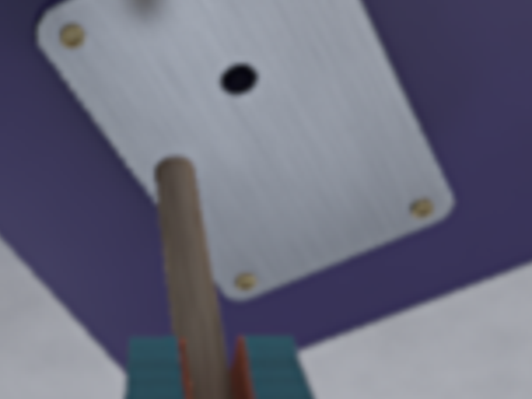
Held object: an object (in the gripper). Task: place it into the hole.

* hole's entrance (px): [238, 79]
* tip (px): [174, 169]
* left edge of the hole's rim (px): [219, 84]
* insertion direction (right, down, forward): [0.00, -0.67, 0.74]
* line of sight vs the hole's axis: 35°
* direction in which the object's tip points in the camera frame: [0.01, -0.69, 0.73]
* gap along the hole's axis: 24.0 mm
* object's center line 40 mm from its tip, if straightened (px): [209, 383]
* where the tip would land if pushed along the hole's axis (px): [159, 79]
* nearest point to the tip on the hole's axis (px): [263, 169]

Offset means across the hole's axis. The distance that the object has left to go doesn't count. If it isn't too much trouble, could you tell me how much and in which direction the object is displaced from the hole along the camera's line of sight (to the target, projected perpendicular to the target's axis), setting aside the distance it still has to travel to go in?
3.8 mm toward the camera

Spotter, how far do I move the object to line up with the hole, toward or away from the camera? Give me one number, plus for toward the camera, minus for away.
-3.8 mm

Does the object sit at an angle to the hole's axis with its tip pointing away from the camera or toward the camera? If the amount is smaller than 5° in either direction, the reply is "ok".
ok
